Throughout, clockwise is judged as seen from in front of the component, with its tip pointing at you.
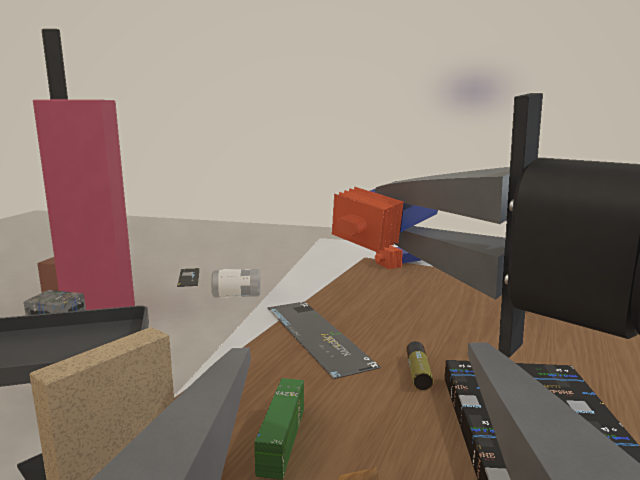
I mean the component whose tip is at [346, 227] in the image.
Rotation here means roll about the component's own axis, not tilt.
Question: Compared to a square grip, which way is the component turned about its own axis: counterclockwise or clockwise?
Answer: clockwise

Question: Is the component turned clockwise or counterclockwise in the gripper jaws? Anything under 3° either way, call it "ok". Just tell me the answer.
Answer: clockwise
